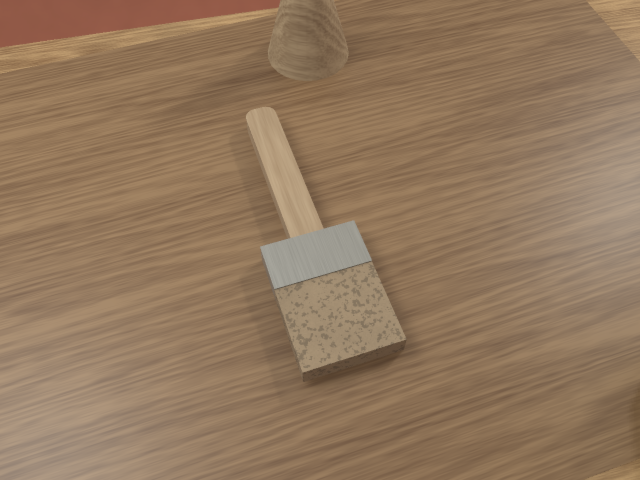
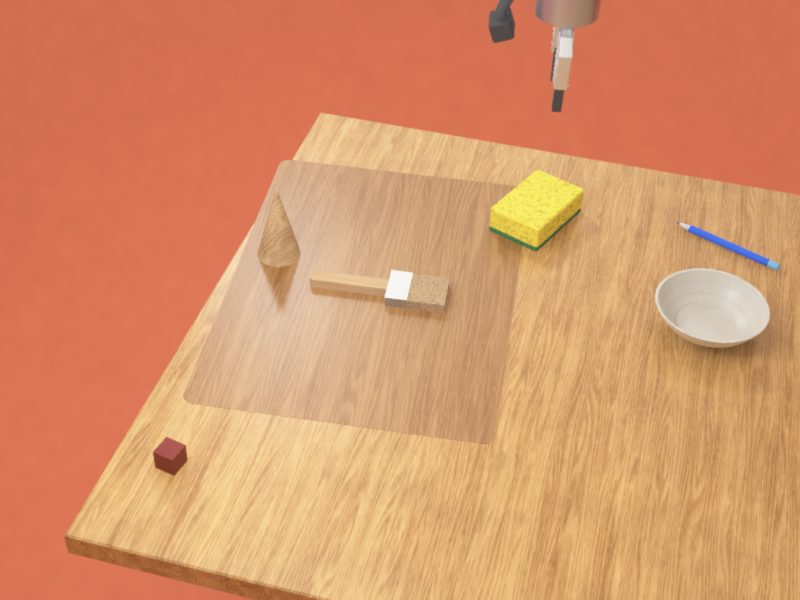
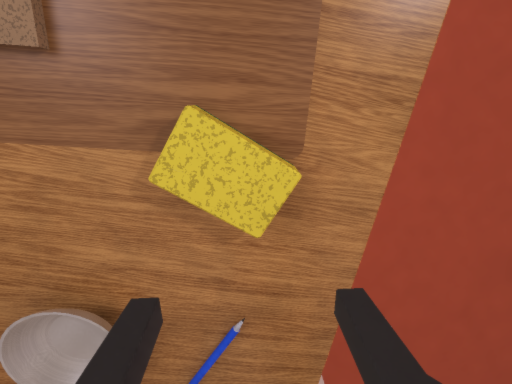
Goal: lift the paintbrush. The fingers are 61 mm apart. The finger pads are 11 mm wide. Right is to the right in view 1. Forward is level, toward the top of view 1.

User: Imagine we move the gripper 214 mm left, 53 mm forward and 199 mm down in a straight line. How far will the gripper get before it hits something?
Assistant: About 249 mm
